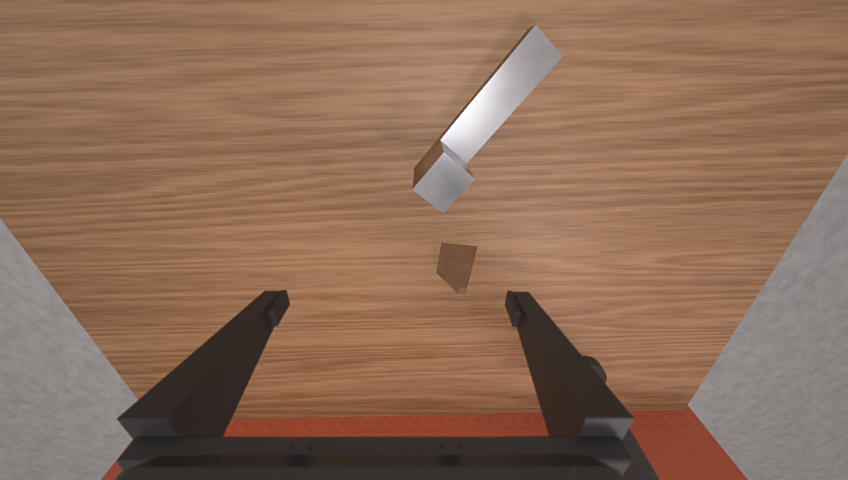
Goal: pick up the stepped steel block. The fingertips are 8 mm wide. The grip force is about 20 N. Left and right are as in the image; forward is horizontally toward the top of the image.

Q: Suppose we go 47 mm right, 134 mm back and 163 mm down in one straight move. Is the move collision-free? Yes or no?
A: Yes
